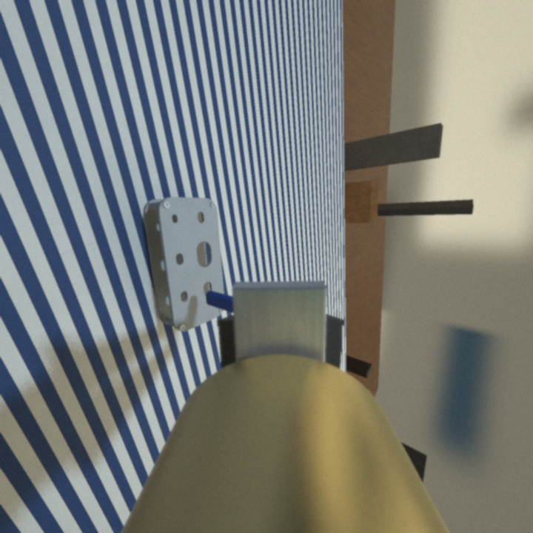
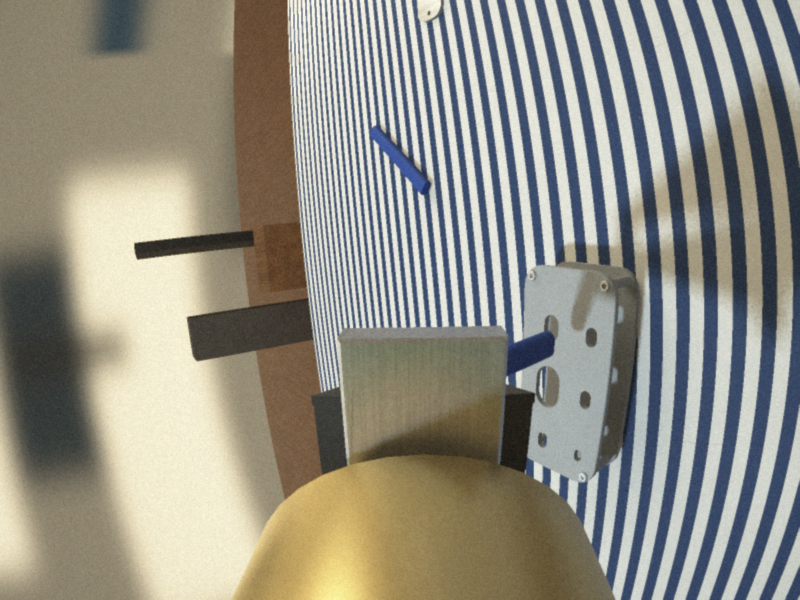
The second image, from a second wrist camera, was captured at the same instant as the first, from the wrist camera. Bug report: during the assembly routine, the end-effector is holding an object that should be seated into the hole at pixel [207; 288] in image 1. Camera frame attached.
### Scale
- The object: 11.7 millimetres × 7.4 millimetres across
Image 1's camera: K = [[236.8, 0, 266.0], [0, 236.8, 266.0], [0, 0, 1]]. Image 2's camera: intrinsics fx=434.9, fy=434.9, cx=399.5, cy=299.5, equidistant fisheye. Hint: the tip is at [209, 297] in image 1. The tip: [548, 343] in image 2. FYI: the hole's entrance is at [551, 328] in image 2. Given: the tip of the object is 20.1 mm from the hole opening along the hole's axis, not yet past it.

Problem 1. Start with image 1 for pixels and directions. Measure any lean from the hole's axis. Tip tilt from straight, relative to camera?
2° away from the camera.

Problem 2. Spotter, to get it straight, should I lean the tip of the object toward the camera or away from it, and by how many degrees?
Toward the camera, 2°

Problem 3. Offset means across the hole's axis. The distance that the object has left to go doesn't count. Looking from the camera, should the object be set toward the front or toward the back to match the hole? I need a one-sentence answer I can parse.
It should be set toward the back.

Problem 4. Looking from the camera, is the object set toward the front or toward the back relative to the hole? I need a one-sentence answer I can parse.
It is set toward the front.

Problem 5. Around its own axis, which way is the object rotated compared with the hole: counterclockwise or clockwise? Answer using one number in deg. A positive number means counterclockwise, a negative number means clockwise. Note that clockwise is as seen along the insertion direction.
-1

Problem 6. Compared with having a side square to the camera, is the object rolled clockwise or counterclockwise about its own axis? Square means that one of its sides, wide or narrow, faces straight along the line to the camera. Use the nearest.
Counterclockwise
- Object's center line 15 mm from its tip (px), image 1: [221, 301]
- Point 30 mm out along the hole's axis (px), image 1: [231, 295]
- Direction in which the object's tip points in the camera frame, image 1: [-0.75, -0.09, 0.65]
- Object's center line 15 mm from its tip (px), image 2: [527, 352]
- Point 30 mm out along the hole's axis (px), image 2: [509, 340]
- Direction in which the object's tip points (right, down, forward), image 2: [0.81, -0.17, 0.56]
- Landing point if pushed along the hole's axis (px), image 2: [574, 334]
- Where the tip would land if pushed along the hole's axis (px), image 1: [194, 292]

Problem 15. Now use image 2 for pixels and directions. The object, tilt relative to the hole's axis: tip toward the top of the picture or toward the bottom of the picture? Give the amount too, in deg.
Up, 2 degrees
